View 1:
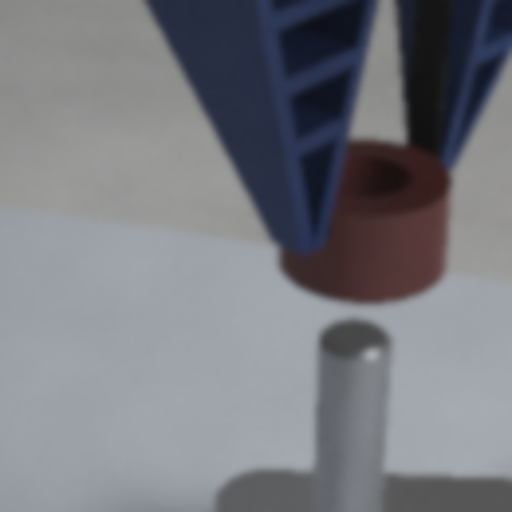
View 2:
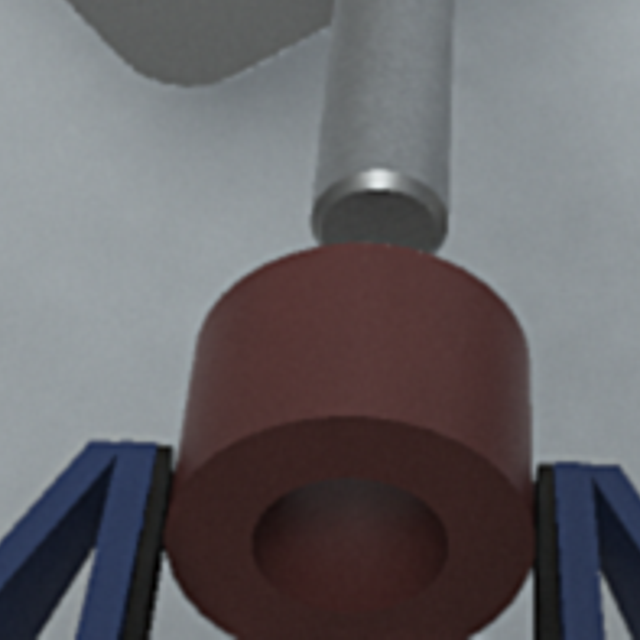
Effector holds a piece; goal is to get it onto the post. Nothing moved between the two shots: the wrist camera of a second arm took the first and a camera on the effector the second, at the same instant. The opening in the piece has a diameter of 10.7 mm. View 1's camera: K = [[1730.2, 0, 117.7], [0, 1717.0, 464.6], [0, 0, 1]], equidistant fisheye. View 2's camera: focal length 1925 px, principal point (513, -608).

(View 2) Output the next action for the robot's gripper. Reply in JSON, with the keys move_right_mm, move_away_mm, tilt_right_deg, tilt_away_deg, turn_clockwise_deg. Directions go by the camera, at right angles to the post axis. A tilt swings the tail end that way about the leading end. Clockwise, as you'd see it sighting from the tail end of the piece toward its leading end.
{"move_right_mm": 0.5, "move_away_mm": 0.2, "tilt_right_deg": 0, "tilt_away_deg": 0, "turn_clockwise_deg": 0}
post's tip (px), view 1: (355, 335)
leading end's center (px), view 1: (362, 262)
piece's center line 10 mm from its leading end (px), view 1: (364, 187)
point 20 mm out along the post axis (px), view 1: (361, 188)
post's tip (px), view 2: (379, 232)
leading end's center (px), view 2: (362, 363)
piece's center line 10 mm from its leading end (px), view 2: (351, 520)
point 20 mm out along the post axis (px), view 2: (359, 522)
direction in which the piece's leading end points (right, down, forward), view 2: [-0.01, -0.40, 0.92]
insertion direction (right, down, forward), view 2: [-0.01, -0.40, 0.92]
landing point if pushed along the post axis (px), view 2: (372, 229)
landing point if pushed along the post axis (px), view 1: (358, 334)
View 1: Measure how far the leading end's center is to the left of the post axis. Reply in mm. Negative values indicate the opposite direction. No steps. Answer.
-0.4
